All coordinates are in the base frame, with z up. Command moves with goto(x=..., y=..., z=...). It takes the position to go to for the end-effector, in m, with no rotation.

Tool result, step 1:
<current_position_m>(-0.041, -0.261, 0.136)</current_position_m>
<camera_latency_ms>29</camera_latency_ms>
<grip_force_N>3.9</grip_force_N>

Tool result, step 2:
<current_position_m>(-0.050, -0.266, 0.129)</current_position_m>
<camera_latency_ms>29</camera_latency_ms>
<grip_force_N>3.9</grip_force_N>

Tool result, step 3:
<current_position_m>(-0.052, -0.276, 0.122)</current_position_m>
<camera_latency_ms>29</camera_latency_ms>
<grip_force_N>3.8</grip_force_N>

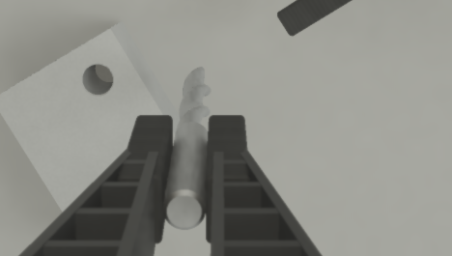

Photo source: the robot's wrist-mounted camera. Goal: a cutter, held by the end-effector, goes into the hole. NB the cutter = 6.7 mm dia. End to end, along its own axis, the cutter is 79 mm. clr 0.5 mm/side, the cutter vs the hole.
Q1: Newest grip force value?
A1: 3.8 N

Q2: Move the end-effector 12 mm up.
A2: goto(x=-0.052, y=-0.276, z=0.134)

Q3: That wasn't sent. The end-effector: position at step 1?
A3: (-0.041, -0.261, 0.136)
